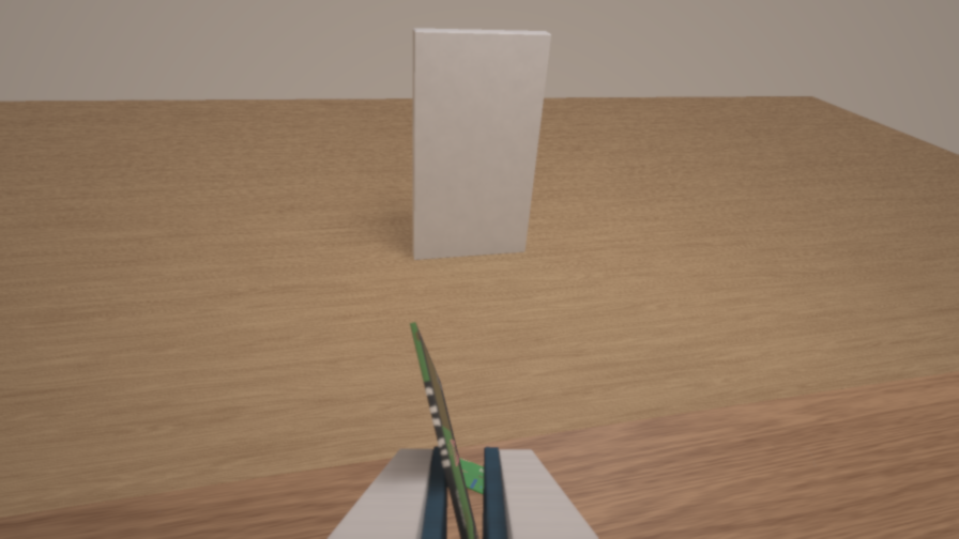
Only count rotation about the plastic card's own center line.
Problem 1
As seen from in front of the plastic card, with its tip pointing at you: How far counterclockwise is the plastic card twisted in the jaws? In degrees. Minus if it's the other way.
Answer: -16
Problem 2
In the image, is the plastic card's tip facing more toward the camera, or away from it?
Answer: away
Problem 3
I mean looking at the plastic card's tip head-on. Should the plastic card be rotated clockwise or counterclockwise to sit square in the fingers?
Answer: counterclockwise
